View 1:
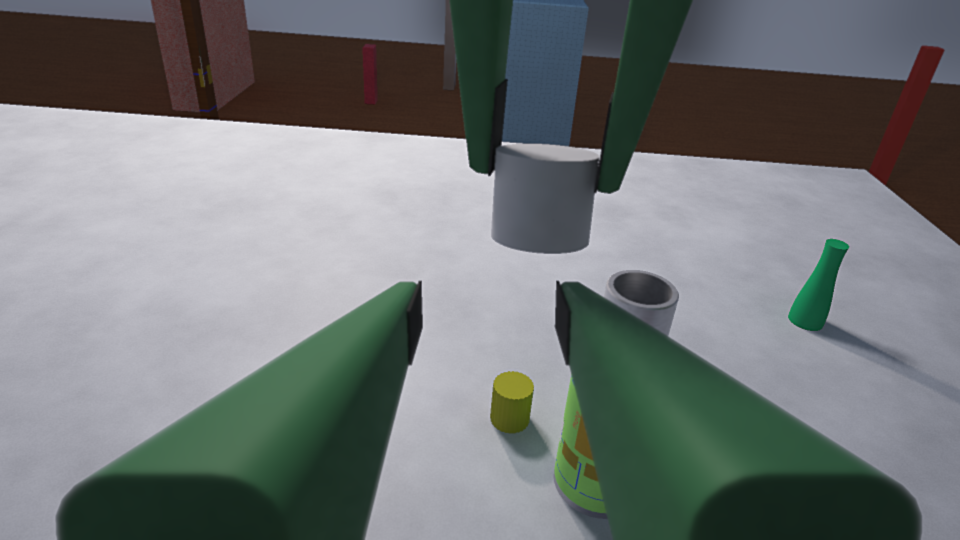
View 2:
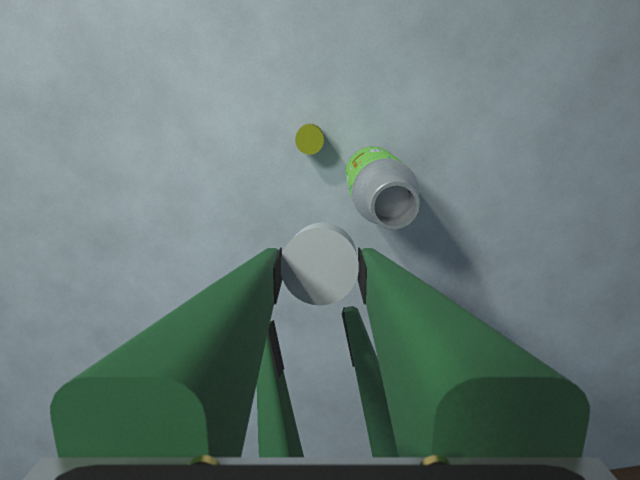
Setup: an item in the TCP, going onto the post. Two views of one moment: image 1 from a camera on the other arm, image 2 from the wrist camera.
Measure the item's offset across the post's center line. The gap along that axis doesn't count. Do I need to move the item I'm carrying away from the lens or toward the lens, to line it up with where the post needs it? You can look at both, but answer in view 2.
I need to move it toward the lens.
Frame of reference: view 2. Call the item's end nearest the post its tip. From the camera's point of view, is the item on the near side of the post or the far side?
The far side.
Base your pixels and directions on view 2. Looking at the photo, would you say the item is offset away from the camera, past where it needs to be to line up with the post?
Yes
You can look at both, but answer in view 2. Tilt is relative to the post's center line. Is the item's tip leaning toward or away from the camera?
It's leaning away from the camera.
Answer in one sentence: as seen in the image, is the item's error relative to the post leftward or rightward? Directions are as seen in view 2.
Its error is leftward.
